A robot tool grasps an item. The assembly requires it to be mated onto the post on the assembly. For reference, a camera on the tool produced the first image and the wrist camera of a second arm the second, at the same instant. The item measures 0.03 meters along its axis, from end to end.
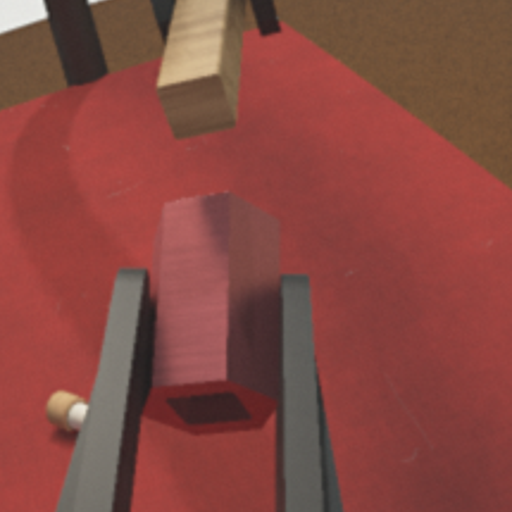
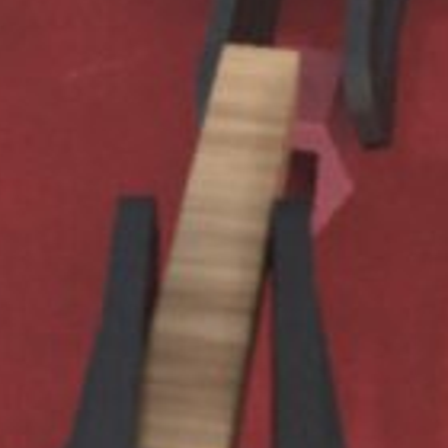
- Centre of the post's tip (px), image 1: (196, 107)
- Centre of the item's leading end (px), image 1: (215, 228)
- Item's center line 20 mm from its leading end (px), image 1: (211, 344)
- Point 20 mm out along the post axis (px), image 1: (184, 191)
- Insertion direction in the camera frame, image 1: [0.04, -0.68, 0.73]
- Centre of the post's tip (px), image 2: (260, 79)
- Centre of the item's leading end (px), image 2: (281, 180)
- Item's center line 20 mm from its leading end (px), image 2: (301, 125)
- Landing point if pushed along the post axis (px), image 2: (278, 197)
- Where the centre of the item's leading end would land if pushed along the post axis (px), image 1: (216, 214)

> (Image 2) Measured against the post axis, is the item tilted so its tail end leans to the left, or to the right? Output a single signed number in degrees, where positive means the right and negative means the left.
5

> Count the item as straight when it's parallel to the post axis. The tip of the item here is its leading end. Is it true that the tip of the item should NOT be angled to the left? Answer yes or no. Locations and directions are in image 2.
yes

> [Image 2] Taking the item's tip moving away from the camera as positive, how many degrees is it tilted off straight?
-16°

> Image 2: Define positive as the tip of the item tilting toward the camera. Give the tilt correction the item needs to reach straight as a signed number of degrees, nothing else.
-16

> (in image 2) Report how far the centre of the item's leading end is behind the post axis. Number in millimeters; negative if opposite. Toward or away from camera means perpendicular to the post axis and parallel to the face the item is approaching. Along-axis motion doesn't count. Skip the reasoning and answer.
19.1

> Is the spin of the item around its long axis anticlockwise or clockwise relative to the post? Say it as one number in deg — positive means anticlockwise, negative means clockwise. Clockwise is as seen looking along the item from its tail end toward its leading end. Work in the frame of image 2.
0
